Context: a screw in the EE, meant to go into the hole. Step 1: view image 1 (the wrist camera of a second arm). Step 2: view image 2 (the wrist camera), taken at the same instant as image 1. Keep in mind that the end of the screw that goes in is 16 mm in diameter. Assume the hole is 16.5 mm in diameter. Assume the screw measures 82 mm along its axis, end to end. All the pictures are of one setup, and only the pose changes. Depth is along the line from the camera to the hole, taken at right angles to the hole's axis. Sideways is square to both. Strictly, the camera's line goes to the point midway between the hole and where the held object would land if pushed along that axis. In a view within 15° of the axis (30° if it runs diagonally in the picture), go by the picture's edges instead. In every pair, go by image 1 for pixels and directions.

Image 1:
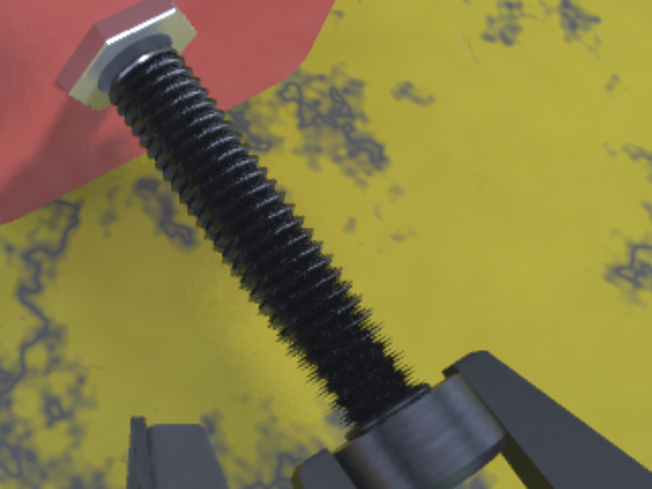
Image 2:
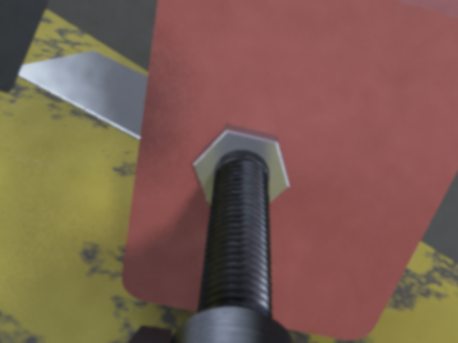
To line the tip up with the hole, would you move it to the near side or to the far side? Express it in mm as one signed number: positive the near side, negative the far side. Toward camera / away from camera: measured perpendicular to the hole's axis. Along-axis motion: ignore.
0.0
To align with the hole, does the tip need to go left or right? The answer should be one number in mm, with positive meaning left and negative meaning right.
0.0
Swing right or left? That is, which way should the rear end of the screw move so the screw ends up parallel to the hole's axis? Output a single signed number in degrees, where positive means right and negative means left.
0
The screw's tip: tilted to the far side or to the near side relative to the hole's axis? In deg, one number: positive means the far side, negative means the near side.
0

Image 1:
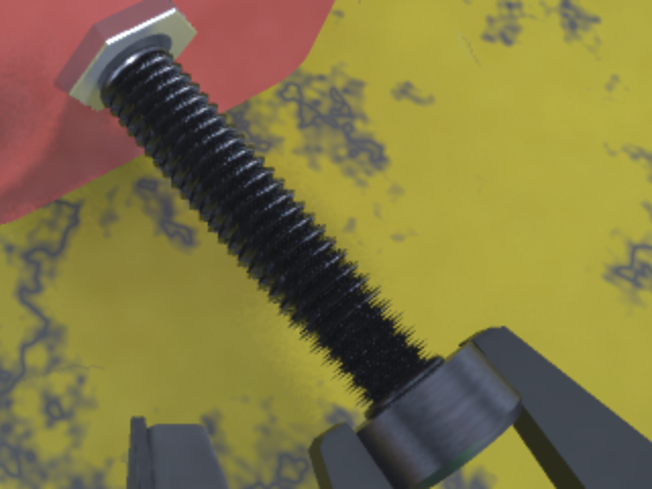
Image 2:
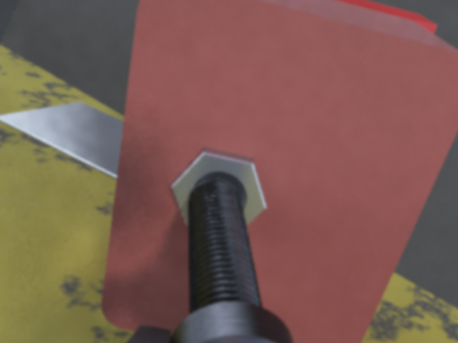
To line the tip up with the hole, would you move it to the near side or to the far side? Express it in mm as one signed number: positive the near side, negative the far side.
0.7
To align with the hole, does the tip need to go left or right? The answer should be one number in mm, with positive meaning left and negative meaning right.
-1.5
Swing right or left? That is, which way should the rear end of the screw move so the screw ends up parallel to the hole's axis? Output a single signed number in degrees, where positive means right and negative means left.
-5

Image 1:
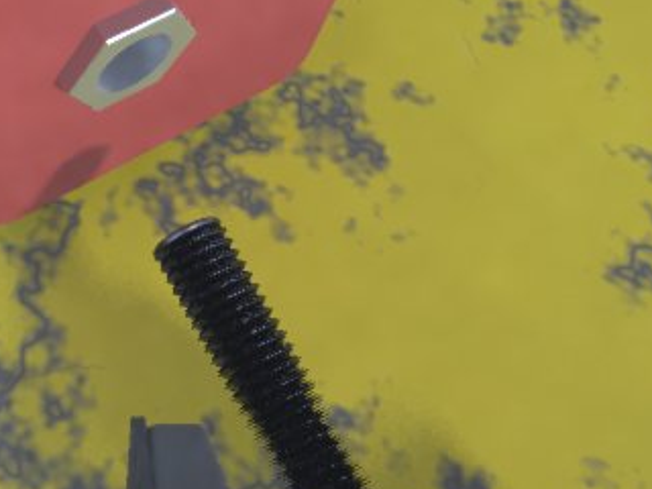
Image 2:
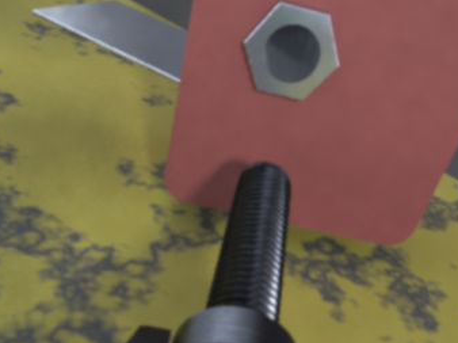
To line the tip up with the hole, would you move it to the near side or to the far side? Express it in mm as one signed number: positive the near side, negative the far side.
27.2
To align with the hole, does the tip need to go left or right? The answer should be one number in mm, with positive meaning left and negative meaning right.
-11.1
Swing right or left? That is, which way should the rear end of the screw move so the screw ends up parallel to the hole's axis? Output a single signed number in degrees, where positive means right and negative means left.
5
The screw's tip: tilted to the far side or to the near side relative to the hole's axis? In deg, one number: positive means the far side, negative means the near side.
2

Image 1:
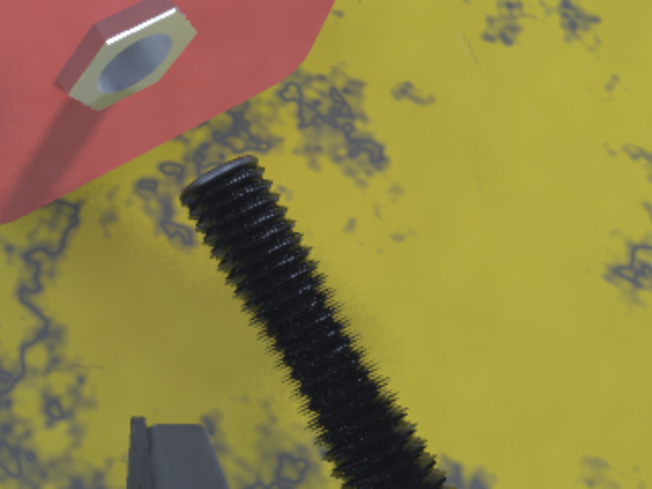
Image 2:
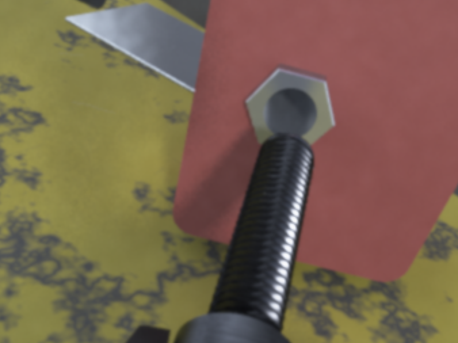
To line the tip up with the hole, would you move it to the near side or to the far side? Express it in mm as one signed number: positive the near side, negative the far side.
0.0
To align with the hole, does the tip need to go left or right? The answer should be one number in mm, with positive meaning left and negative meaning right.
0.0
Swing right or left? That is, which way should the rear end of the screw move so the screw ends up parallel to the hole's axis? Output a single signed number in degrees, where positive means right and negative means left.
6
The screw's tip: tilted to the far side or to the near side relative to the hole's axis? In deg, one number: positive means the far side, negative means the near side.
-3

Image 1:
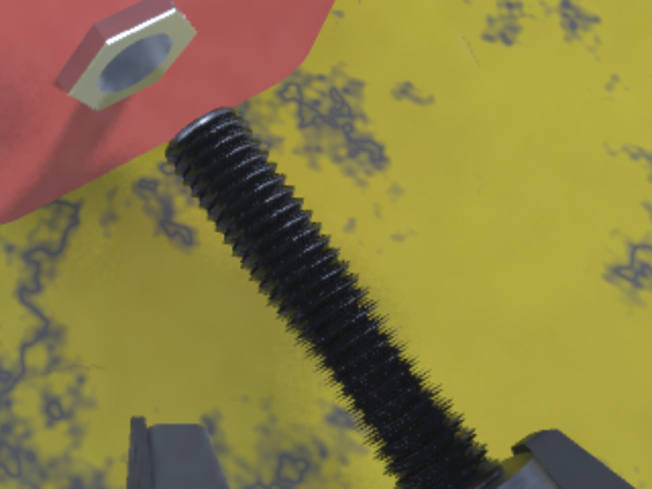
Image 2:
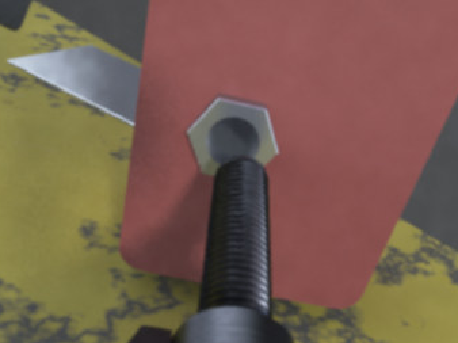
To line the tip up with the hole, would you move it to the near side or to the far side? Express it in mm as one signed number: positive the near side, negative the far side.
4.1
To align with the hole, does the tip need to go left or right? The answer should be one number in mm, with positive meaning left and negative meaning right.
2.2
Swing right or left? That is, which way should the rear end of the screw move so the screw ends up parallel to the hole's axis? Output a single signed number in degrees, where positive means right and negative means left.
1
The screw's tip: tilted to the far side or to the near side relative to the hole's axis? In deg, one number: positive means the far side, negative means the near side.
-1
